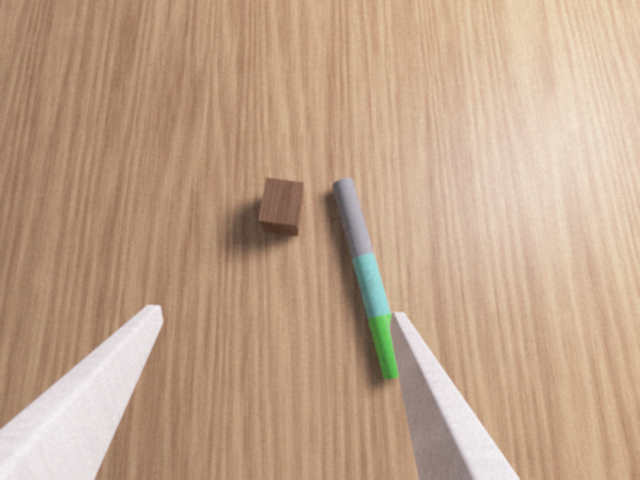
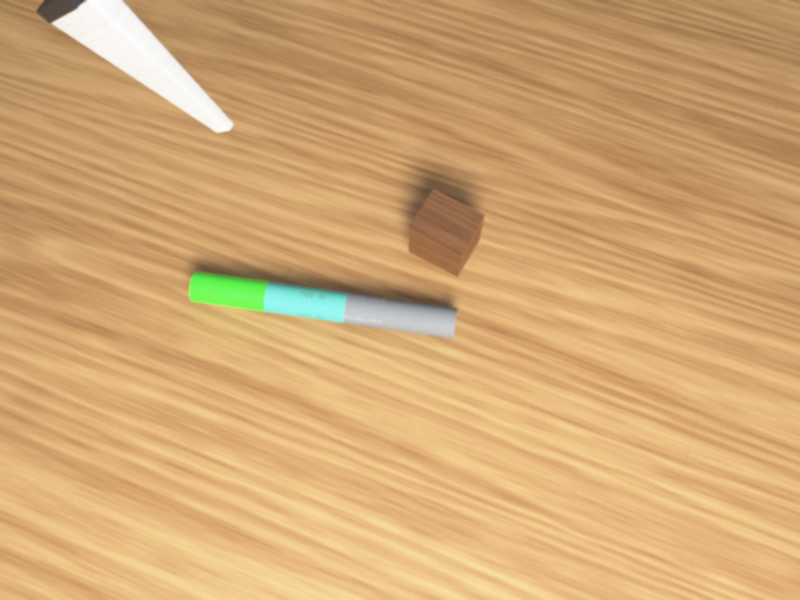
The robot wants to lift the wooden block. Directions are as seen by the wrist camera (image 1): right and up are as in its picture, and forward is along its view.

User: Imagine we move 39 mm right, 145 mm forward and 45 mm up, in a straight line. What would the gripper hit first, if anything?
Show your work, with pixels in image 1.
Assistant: Path of the gripper's tip: (277, 317) to (352, 215)
Height above the table: 133 mm to 4 mm
After 126 mm, a finger hits the wooden block at (285, 224).
Answer: The wooden block

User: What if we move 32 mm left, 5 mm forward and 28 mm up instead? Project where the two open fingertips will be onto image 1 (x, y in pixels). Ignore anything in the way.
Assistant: (78, 231) and (299, 239)

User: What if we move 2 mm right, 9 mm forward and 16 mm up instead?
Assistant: (177, 265) and (390, 272)

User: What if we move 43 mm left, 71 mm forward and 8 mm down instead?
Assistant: (139, 300) and (285, 305)

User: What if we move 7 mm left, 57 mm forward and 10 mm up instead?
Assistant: (198, 269) and (355, 274)

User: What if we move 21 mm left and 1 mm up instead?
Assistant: (99, 312) and (328, 318)

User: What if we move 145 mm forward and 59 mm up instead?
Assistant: (247, 194) and (352, 198)

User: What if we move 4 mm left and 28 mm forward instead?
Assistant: (180, 300) and (367, 305)

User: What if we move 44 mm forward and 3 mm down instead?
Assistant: (203, 301) and (372, 306)
